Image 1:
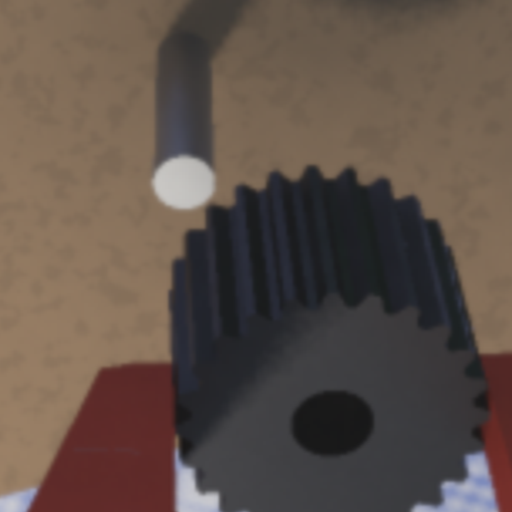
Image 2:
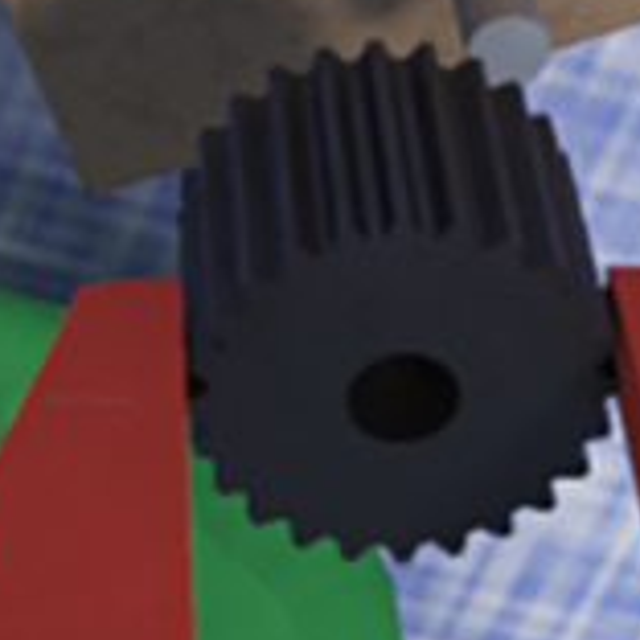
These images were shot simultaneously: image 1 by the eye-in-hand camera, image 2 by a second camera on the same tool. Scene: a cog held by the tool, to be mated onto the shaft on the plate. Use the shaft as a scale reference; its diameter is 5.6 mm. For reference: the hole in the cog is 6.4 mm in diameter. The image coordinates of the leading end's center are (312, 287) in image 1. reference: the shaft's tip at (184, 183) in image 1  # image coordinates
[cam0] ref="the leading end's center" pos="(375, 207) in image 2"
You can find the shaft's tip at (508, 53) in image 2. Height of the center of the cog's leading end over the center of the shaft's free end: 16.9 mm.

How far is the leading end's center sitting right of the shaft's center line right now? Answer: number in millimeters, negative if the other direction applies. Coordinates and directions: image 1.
11
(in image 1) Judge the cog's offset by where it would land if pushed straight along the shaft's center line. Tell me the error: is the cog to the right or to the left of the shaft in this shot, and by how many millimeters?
To the right, 11 millimeters
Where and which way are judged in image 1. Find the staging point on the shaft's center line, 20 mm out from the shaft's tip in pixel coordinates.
(184, 310)
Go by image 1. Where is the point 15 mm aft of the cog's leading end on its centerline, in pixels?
(328, 397)
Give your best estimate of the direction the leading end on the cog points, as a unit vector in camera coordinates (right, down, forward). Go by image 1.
[-0.03, -0.50, 0.87]
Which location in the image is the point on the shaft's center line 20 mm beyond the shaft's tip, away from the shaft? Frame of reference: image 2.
(559, 230)
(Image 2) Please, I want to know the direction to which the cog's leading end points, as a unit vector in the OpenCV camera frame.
[-0.03, -0.50, 0.87]
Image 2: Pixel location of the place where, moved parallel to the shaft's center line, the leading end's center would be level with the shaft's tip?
(347, 59)
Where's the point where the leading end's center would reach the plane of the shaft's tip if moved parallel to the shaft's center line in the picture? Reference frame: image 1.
(301, 181)
